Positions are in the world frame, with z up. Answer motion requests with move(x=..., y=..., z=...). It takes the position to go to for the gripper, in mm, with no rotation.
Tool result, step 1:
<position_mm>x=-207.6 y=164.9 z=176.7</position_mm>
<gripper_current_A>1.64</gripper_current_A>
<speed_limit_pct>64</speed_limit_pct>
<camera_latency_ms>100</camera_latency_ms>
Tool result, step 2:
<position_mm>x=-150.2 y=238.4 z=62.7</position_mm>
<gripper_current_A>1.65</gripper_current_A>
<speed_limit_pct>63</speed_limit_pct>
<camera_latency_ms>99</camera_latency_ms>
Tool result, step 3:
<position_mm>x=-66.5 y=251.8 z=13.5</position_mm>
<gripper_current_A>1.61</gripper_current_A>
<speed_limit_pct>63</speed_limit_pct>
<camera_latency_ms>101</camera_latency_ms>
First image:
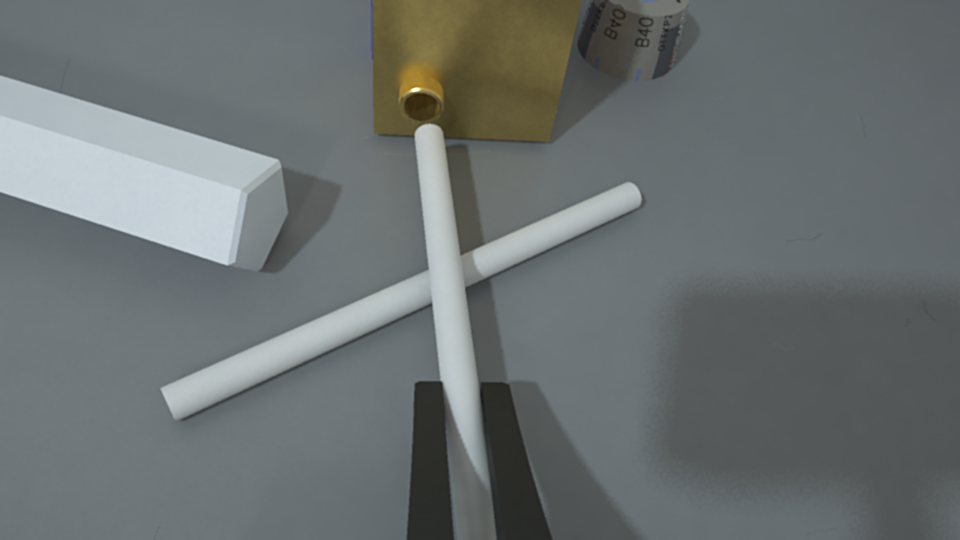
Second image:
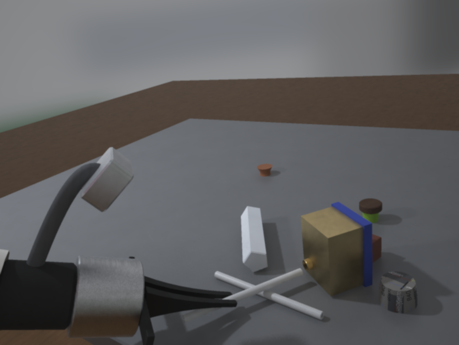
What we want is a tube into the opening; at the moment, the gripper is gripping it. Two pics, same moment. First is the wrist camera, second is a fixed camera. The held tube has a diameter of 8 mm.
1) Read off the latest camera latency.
101 ms

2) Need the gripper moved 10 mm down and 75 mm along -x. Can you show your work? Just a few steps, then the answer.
Now at x=-66.5 y=251.8 z=13.5
Move by x=-75.0 y=0.0 z=-10.0
x: -66.5 - 75.0 = -141.5
y: 251.8 + 0.0 = 251.8
z: 13.5 - 10.0 = 3.5
=> move(x=-141.5, y=251.8, z=3.5)
